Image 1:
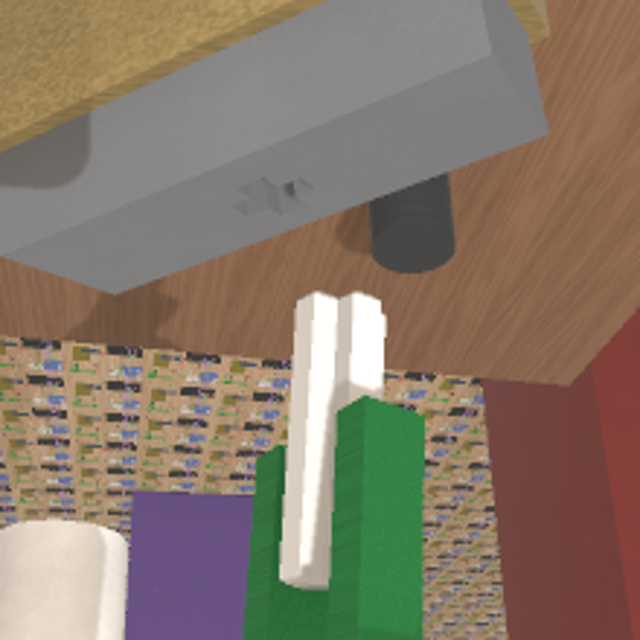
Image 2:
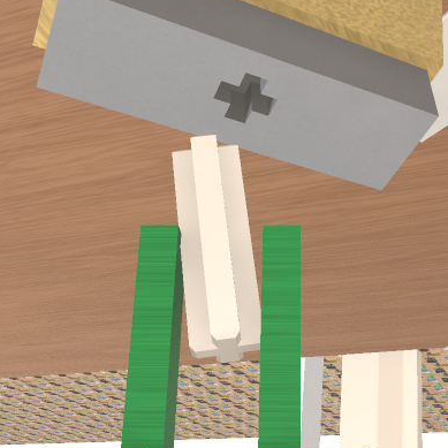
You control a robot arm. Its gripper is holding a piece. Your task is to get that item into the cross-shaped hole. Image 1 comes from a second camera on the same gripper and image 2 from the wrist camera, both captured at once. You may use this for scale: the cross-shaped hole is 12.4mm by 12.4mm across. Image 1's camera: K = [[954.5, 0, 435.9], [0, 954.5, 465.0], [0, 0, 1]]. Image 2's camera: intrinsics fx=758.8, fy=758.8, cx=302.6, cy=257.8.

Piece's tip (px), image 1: [341, 303]
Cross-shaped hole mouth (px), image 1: [273, 197]
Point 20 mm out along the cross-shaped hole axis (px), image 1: [294, 325]
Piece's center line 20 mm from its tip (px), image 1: [334, 440]
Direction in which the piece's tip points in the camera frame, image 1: [0.03, -0.98, 0.21]
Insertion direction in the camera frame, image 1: [-0.18, -0.97, 0.15]
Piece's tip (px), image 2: [205, 152]
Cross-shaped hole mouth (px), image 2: [245, 98]
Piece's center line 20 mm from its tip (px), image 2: [216, 244]
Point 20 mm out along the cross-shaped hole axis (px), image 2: [246, 166]
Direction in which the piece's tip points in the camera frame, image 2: [-0.15, -0.88, 0.46]
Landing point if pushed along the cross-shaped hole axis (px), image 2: [207, 87]
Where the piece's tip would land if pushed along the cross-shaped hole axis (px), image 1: [320, 178]

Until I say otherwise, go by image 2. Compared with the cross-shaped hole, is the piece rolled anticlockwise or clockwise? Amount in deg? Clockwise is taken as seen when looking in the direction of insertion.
Anticlockwise, 25°

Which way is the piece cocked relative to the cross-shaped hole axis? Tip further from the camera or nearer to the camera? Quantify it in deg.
Nearer, 11°

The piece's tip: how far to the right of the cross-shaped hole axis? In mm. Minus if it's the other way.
-7.7

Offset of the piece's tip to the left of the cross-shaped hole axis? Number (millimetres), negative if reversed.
7.7

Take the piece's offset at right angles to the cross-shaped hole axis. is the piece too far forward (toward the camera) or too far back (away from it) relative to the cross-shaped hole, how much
too far forward, 2.6 mm
